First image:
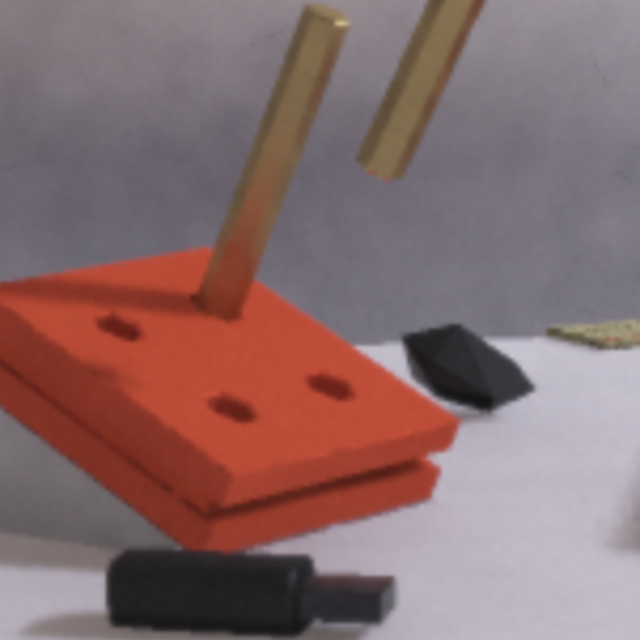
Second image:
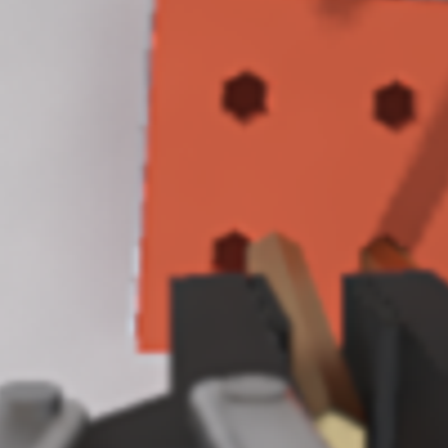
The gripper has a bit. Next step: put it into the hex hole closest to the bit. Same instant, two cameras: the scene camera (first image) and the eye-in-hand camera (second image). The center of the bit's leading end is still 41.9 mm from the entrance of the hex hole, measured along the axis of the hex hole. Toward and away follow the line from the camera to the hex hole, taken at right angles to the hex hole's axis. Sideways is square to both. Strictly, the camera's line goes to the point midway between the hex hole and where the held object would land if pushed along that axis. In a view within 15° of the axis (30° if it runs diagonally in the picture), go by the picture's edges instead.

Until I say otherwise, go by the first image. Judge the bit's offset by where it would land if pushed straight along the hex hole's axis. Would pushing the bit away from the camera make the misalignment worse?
No
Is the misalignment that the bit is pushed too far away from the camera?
No
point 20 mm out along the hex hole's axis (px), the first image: [369, 282]
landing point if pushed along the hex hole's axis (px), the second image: [243, 203]
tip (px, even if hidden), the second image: [274, 258]
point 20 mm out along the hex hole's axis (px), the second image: [247, 283]
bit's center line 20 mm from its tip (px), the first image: [427, 63]
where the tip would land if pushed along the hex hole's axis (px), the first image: [293, 389]
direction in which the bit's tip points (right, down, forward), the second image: [0.02, -0.17, 0.99]
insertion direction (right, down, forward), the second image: [-0.02, -0.13, 0.99]
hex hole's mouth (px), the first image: [329, 384]
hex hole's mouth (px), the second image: [235, 255]
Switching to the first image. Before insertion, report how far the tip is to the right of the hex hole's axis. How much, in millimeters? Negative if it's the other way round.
-5.2
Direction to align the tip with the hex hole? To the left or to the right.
right
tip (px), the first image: [378, 170]
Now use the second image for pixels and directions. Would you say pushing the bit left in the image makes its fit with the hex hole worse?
No
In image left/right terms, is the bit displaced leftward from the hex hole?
No
